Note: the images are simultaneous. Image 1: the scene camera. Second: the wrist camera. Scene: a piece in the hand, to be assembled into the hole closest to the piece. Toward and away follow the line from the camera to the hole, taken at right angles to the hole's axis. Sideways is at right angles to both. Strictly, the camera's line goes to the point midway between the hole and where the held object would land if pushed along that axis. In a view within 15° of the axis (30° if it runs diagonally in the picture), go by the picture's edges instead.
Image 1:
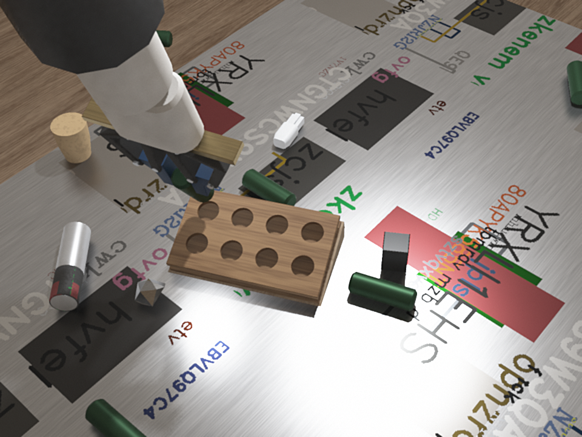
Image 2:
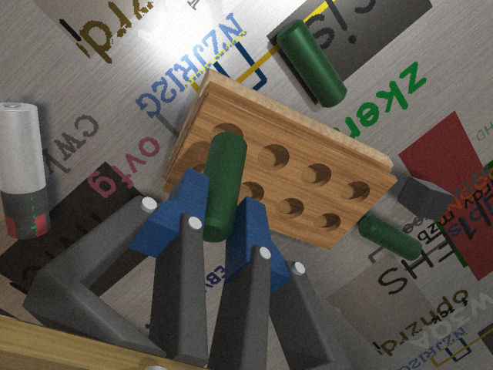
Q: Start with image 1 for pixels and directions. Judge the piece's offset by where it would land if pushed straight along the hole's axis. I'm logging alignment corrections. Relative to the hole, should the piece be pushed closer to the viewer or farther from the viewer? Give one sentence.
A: It should be pushed closer to the viewer.

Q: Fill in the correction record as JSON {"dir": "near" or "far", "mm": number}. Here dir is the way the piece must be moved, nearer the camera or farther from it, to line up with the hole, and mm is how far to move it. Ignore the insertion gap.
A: {"dir": "near", "mm": 6.6}

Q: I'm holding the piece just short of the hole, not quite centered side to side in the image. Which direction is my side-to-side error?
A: Rightward.

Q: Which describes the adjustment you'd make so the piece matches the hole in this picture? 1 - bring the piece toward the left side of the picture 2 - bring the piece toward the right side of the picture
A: 1

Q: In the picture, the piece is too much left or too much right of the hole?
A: Too much right

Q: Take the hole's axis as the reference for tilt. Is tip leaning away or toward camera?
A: away

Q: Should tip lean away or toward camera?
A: toward

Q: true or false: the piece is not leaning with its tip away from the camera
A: false

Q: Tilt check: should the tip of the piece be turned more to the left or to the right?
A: left

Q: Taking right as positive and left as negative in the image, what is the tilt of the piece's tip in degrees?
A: 12°
